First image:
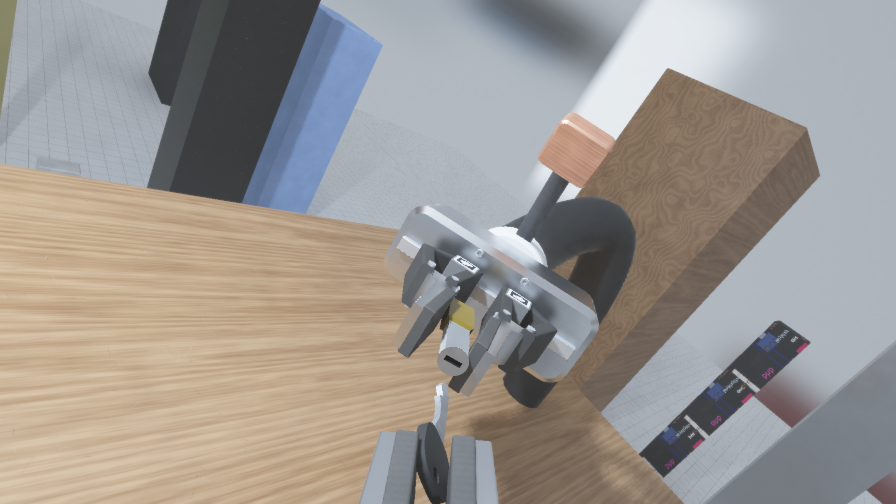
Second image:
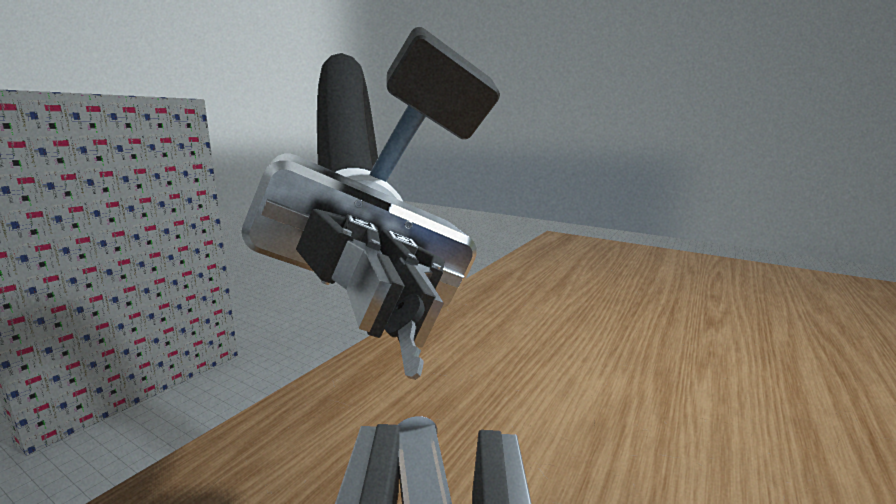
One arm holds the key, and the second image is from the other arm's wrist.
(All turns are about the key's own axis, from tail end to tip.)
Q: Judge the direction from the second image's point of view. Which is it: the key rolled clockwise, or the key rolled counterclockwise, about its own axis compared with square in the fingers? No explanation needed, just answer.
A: clockwise
